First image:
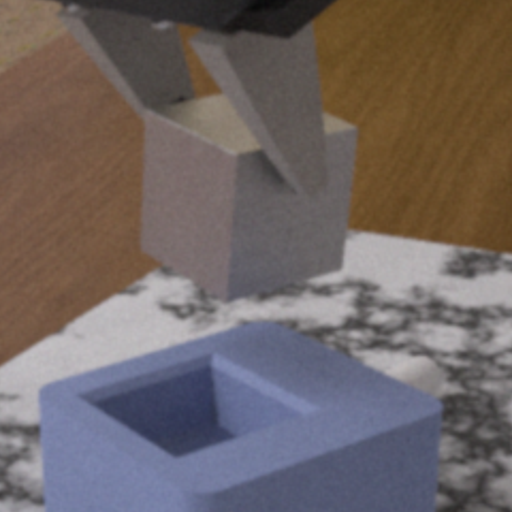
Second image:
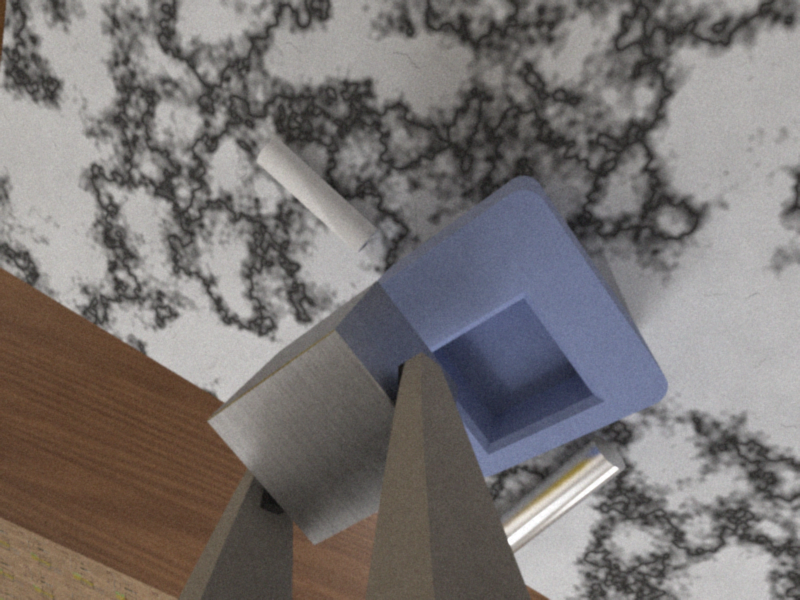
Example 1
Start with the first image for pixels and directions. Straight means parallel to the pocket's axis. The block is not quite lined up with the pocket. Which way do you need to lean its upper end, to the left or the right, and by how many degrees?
To the left, 3°
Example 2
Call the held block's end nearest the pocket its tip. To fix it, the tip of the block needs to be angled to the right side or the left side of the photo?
It needs to be angled to the right side.
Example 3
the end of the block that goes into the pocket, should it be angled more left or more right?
right
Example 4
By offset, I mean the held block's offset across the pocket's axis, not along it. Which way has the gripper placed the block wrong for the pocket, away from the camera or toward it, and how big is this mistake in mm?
Away from the camera, 35.2 mm.
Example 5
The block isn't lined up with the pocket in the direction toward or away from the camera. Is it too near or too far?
Too far
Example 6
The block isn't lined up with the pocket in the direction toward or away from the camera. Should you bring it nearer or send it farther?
Nearer
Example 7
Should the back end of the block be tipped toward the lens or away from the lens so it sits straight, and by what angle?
Away from the lens, 4°
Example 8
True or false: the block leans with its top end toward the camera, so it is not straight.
True
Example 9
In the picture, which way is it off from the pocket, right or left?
right
